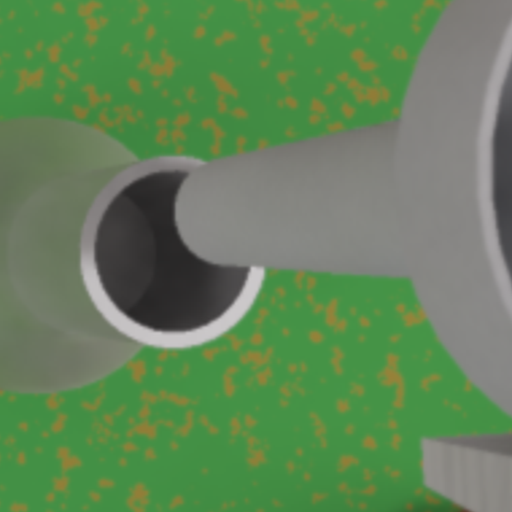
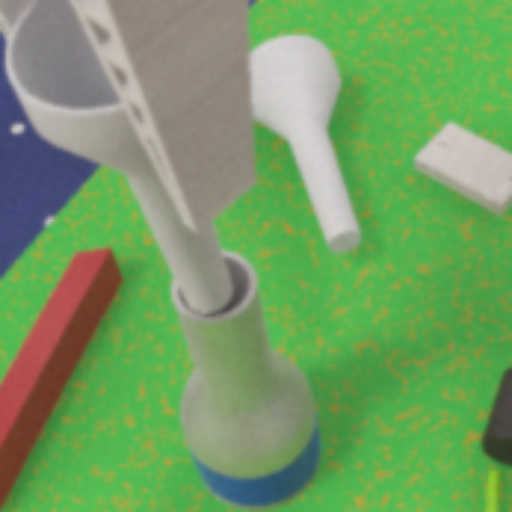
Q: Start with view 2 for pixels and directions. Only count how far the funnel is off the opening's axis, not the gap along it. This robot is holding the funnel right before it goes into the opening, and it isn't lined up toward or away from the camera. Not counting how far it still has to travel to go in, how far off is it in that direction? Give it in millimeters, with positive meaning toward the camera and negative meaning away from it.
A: +5.2 mm
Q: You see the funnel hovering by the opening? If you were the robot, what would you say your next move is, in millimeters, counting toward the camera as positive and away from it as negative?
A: -5.2 mm
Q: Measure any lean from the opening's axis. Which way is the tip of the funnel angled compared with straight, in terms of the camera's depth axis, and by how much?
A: Away from the camera, 2°
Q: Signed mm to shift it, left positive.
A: -1.6 mm
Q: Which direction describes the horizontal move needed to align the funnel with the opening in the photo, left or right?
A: Right
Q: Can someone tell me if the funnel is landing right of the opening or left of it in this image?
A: It's landing left of it.
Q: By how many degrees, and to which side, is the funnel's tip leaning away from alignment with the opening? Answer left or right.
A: 3 degrees, right
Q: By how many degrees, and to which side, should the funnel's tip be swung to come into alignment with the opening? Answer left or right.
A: 3 degrees, left
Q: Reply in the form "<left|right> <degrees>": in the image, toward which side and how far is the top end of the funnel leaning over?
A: left 3
